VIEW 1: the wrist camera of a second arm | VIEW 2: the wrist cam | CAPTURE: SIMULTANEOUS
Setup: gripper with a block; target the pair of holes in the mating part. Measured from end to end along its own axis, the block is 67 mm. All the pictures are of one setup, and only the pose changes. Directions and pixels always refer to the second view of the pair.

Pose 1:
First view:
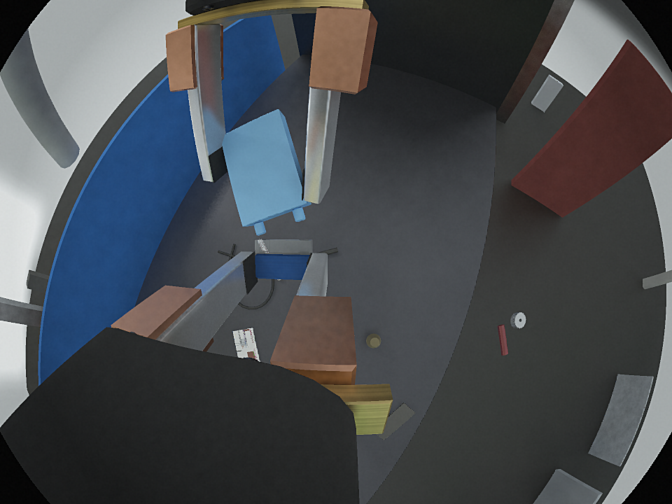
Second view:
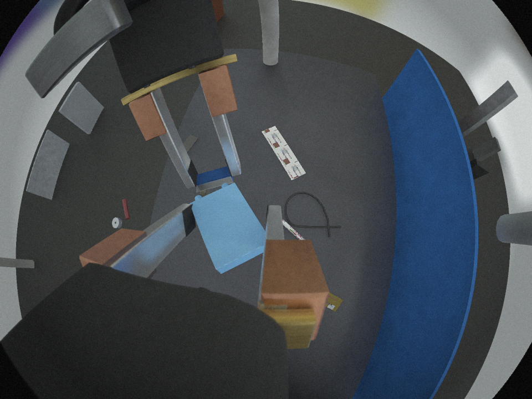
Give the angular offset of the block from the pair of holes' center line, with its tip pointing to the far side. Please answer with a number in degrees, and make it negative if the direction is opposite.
7
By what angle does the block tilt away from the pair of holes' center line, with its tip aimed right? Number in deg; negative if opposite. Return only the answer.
-17
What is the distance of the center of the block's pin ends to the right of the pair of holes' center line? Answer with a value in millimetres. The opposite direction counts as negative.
-3.7
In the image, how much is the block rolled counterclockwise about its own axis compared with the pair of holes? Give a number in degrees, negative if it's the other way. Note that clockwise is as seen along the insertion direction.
-6

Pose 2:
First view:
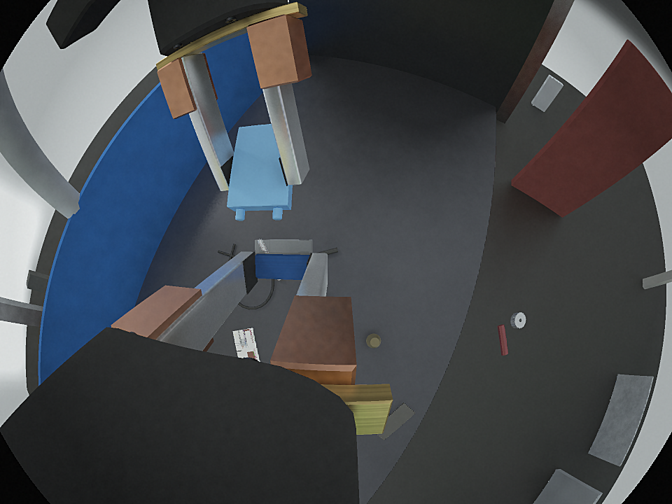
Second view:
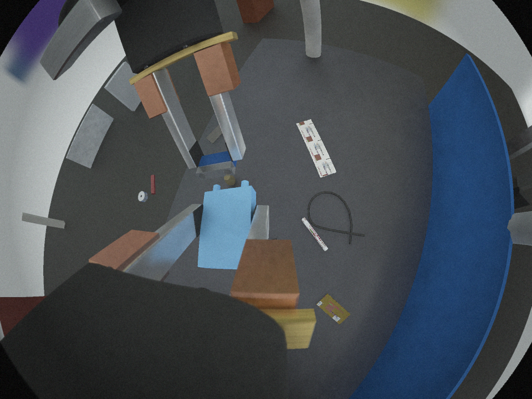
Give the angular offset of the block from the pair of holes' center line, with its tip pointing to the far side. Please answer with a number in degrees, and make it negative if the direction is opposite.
-8
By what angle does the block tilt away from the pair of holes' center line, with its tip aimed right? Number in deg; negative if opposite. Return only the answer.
-6
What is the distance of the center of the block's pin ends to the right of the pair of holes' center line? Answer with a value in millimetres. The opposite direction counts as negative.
15.3
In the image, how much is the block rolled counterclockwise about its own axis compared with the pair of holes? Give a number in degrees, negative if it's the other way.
1
